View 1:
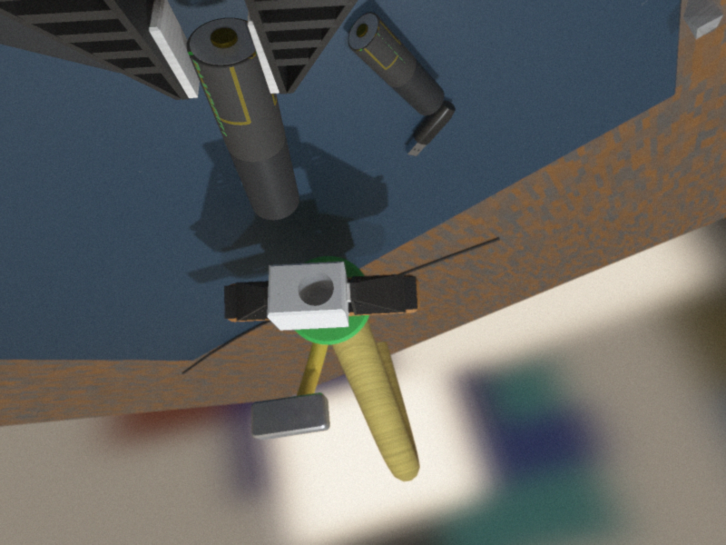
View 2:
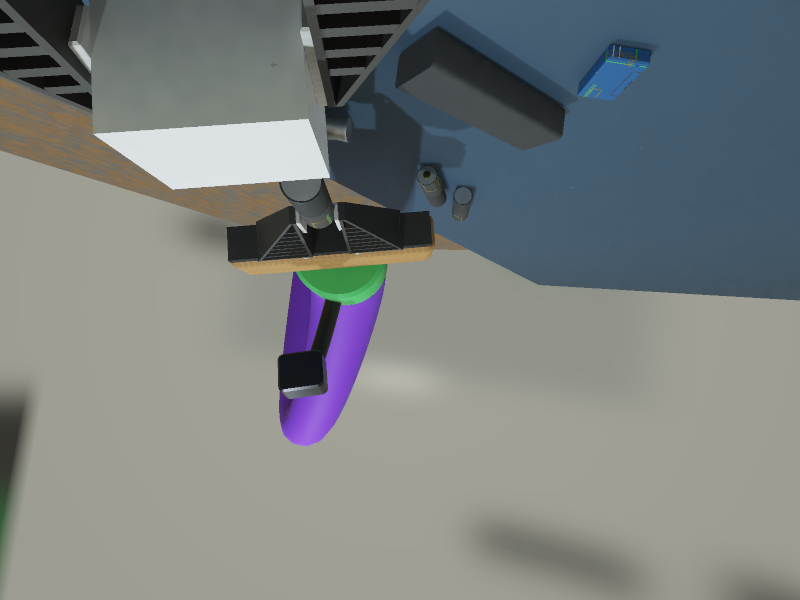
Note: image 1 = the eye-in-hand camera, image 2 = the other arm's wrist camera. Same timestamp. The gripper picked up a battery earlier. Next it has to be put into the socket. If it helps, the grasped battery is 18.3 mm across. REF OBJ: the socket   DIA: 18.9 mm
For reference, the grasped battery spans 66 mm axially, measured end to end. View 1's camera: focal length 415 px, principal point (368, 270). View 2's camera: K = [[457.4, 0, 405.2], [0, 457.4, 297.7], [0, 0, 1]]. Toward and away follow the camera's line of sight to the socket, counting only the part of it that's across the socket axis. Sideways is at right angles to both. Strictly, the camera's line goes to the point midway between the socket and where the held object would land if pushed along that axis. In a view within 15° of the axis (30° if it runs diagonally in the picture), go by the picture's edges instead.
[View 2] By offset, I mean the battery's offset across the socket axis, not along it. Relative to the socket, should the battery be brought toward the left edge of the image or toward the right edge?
It should be brought toward the left edge.
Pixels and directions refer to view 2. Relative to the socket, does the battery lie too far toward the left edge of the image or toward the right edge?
It lies too far toward the right edge.
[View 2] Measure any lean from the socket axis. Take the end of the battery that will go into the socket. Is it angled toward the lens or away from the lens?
Toward the lens
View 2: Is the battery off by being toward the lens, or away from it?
Away from the lens, 8.1 mm.
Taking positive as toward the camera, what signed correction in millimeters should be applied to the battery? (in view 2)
+8.1 mm
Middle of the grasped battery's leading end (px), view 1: (275, 200)
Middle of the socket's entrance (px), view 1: (315, 288)
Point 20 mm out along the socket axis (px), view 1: (310, 275)
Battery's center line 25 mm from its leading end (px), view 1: (261, 155)
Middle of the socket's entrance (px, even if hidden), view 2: (230, 137)
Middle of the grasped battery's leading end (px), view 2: (301, 181)
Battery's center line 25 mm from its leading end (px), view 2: (309, 195)
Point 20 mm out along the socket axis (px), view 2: (253, 166)
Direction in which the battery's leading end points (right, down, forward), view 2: [0.08, -0.01, -1.00]
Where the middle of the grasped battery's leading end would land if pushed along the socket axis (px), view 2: (250, 91)
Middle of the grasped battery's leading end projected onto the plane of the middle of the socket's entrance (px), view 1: (304, 267)
